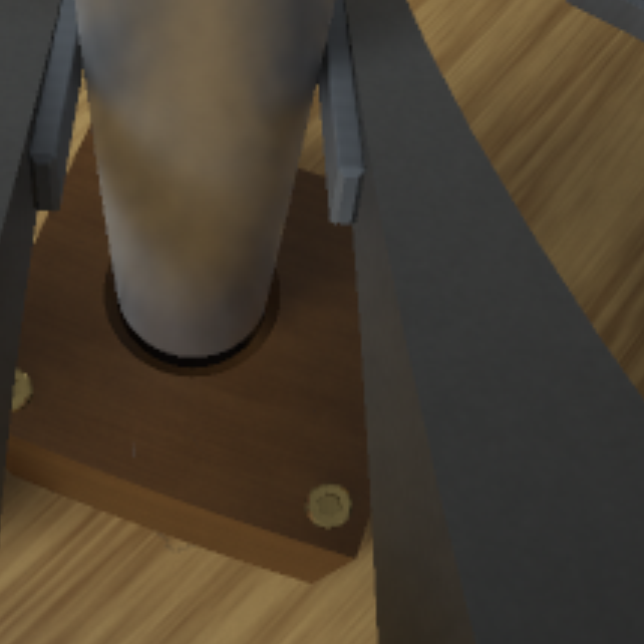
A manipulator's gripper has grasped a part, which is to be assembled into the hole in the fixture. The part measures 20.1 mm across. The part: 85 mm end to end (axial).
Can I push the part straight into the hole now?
Yes. It's lined up and straight, so guide it straight in.
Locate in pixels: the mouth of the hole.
(192, 292)
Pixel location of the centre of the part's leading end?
(192, 284)
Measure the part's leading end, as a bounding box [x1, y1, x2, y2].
[116, 215, 268, 357]
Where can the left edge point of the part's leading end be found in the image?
(116, 281)
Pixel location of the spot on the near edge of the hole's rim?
(190, 364)
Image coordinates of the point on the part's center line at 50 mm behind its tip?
(199, 110)
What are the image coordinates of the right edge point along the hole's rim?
(268, 294)
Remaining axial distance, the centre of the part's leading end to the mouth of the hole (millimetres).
3 mm
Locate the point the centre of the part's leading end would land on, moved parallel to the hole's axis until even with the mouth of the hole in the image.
(192, 292)
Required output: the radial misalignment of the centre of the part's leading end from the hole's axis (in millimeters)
0 mm
